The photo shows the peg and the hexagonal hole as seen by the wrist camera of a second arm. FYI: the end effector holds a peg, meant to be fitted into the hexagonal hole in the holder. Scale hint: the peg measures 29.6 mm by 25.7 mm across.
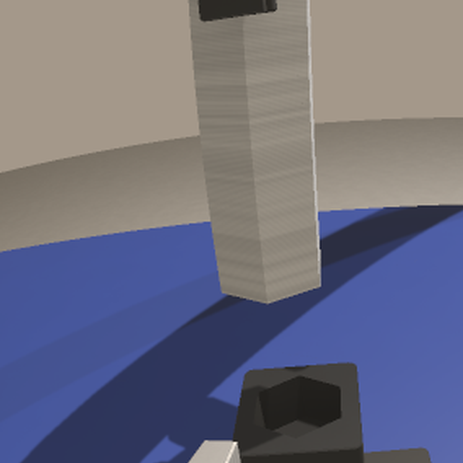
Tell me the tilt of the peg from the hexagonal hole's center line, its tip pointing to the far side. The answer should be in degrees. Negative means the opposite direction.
1

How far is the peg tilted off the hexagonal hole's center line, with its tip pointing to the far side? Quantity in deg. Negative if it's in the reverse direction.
1

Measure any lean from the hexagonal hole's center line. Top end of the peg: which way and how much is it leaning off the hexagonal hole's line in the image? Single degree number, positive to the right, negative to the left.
2°

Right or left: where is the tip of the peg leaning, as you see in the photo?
left
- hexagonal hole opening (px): (297, 404)
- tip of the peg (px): (272, 276)
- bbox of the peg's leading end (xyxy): [222, 254, 320, 302]
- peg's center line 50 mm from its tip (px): (256, 88)
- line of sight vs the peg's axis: 64°
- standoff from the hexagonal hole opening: 44.1 mm
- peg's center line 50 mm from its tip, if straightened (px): (250, 89)
